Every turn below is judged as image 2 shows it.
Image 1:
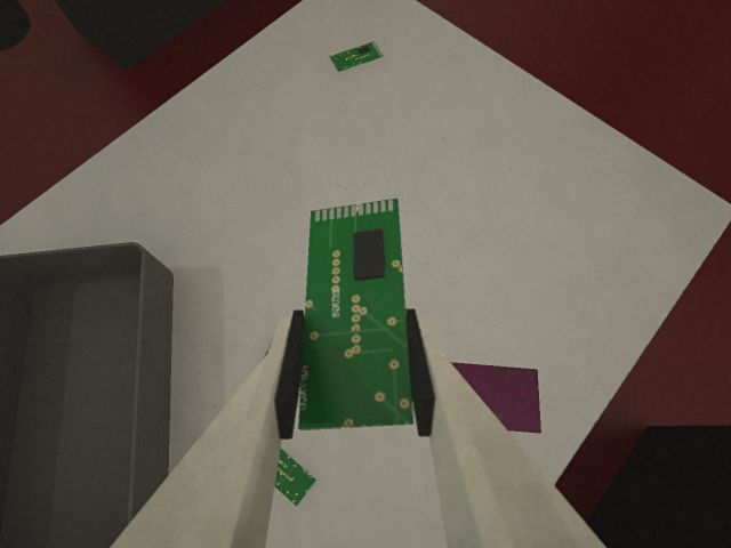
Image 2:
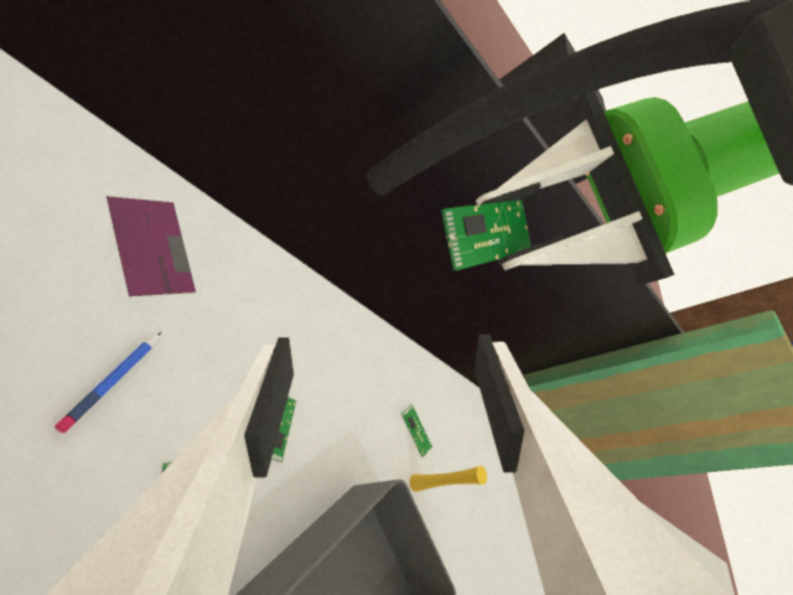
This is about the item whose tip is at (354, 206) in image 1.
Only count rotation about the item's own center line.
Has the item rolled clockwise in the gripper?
Yes
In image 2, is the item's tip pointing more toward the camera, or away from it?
Toward
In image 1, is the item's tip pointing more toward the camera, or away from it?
Away
